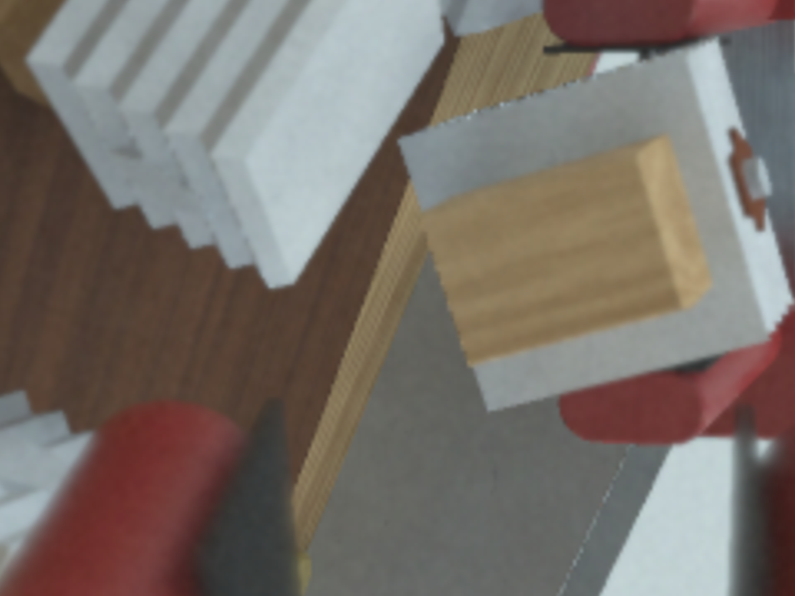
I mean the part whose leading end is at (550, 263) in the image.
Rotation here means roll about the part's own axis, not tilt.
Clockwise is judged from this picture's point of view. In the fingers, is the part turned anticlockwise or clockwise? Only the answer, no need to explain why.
Anticlockwise
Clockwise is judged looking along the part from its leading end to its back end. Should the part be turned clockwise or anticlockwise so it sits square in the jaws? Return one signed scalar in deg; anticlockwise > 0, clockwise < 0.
-15.3
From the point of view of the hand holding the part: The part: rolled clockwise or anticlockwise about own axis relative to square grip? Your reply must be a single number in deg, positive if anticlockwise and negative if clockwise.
-15.3
